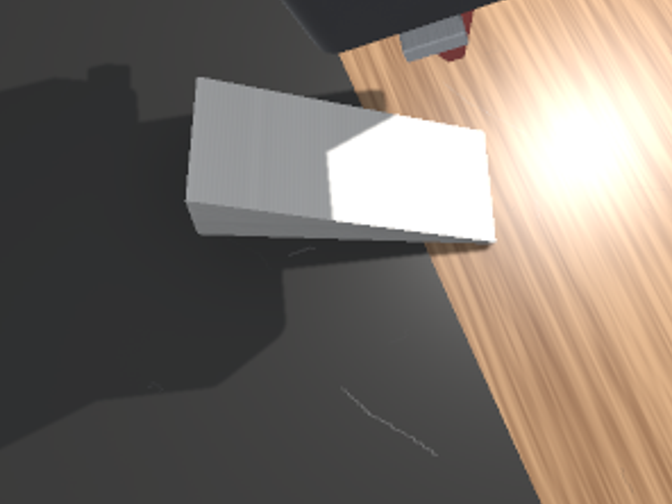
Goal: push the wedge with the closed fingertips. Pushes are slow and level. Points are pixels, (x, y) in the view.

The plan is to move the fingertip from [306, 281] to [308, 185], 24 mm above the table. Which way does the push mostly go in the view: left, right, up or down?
up

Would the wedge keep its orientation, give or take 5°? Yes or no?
Yes
